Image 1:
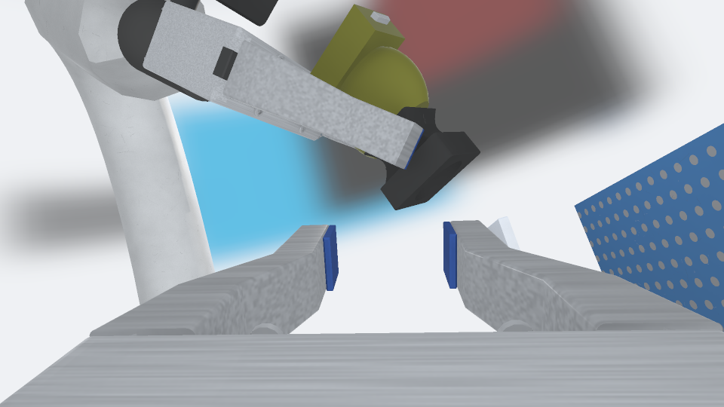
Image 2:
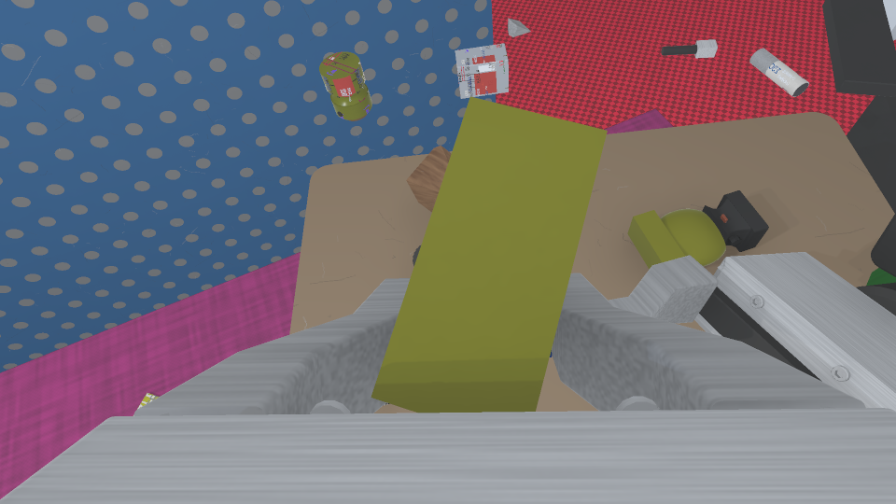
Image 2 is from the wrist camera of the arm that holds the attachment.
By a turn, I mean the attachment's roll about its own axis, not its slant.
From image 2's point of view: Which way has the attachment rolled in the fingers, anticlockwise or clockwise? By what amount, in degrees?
Clockwise, 17.9°
